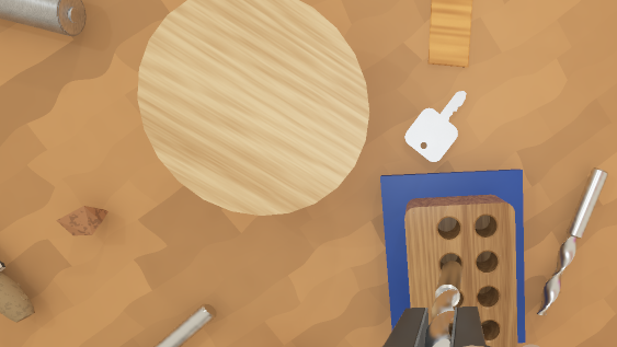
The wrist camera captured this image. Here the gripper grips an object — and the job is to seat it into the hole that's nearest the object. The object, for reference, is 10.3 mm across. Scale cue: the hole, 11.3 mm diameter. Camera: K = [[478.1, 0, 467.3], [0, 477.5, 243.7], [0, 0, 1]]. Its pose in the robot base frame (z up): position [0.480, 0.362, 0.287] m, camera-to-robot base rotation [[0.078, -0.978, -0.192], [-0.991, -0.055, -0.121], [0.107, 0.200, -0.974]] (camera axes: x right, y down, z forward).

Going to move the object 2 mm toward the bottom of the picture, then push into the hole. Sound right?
Not yet. That move goes the wrong way. Tilt the object's tail end 6.8 degrees to the right, pivoting on its leading end. Move the object 2 mm toward the top of the picture. Then guide it straight in.
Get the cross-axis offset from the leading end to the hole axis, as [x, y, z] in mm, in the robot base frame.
[1.7, 0.3, 0.0]
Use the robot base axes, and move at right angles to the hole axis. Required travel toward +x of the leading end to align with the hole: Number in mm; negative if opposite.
+2
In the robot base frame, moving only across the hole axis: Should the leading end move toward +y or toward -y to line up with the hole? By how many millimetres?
0 mm
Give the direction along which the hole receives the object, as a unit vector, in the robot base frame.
[0.00, 0.00, -1.00]
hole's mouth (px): (450, 264)
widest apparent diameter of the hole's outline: 22 px
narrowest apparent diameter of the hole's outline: 21 px
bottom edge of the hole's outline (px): (451, 275)
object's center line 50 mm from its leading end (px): (446, 302)
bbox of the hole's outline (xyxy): [439, 254, 462, 275]
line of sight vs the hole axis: 14.6 degrees
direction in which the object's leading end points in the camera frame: [0.01, -0.20, 0.98]
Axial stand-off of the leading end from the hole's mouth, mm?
Unclear when looking along the axis: about 0 to 8 mm. A side view would settle it.
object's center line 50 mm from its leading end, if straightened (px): (461, 301)
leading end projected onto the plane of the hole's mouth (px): (451, 268)
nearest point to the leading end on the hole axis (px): (451, 266)
